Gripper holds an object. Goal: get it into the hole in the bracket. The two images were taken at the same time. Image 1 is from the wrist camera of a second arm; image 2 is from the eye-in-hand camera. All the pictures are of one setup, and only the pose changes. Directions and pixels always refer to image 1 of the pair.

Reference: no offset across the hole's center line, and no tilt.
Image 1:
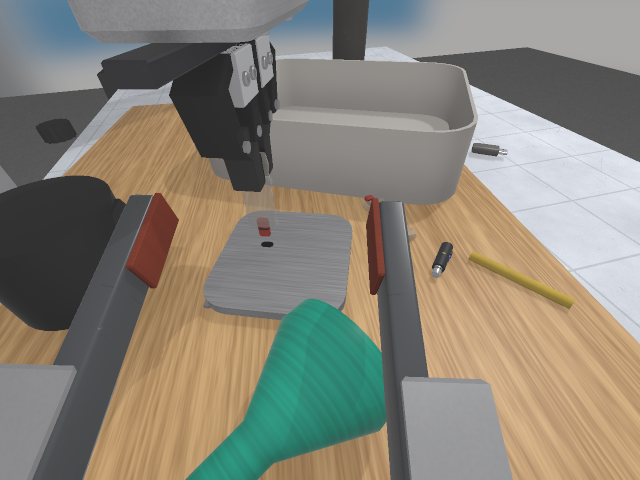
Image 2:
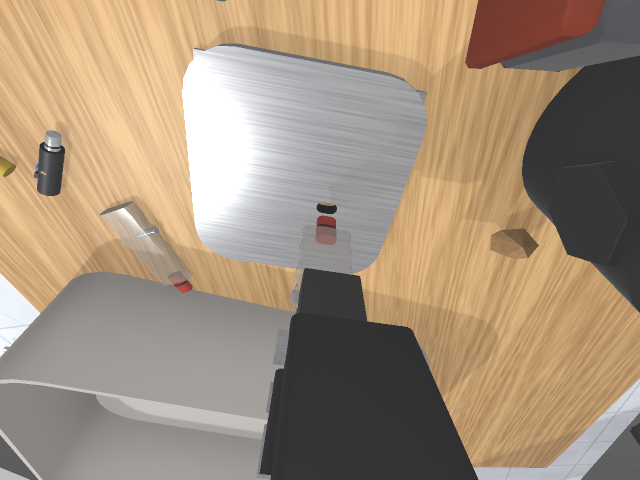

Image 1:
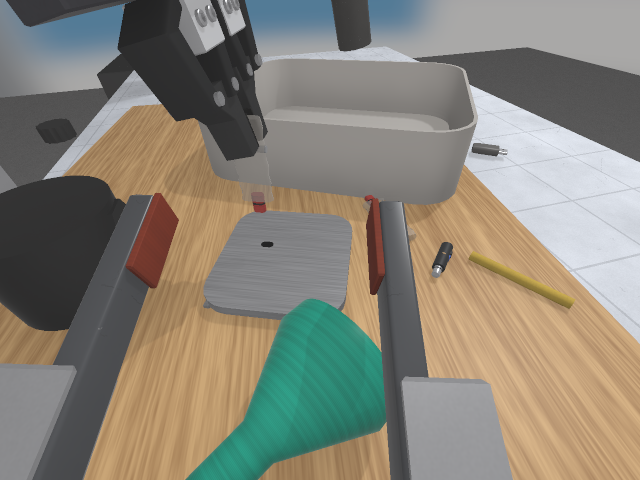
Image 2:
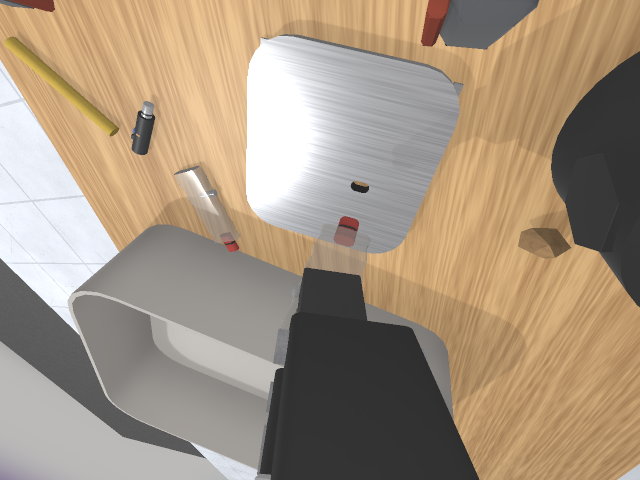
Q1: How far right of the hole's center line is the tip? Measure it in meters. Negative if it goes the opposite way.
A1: -0.0001
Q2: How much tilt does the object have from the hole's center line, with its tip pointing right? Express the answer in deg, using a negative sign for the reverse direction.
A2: -0.2
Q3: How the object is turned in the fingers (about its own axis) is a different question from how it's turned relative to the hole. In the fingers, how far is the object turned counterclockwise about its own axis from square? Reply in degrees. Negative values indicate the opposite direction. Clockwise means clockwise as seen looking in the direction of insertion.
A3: -0.2
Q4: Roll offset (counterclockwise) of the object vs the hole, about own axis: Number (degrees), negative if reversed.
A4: 0.0

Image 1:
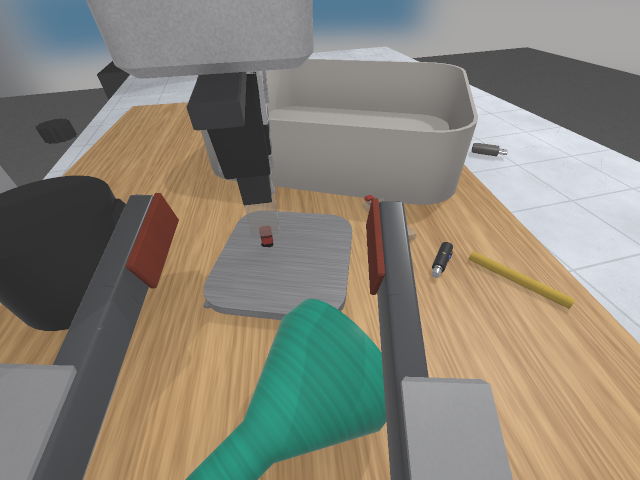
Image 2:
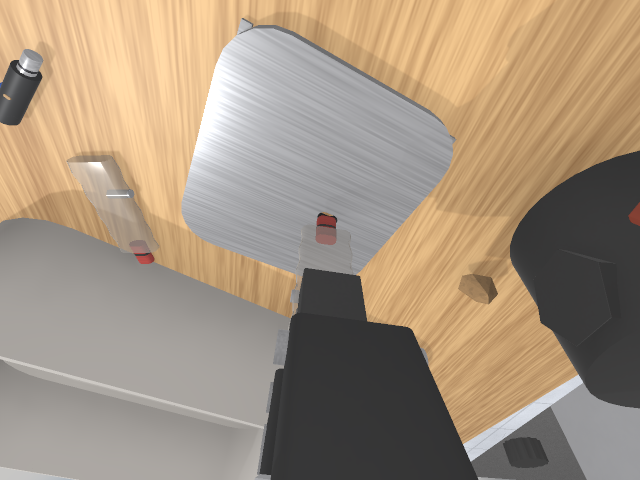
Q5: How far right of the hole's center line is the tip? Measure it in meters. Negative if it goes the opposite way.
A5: 0.0004
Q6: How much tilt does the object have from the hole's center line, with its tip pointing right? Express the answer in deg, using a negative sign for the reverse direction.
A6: 0.0
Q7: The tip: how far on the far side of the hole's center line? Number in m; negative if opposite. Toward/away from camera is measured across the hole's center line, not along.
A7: -0.0024
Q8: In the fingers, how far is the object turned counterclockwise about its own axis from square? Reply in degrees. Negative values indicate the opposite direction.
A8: 0.0
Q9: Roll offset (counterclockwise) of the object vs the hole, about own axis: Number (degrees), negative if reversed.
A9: 17.1

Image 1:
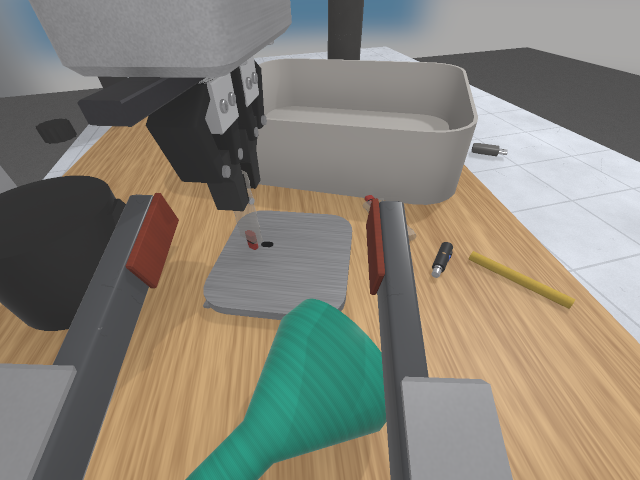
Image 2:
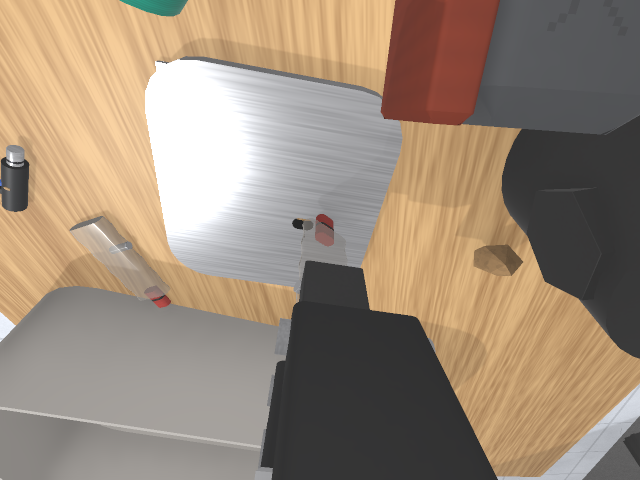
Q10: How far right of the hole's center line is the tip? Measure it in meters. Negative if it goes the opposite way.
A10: -0.0081
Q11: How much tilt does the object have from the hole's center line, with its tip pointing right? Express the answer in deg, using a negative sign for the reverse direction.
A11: 0.7
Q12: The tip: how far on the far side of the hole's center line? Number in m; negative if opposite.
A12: -0.0002
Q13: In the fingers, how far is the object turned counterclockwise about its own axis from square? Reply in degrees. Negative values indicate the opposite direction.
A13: -29.0
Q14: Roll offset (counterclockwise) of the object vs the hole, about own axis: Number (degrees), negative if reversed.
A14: -29.0
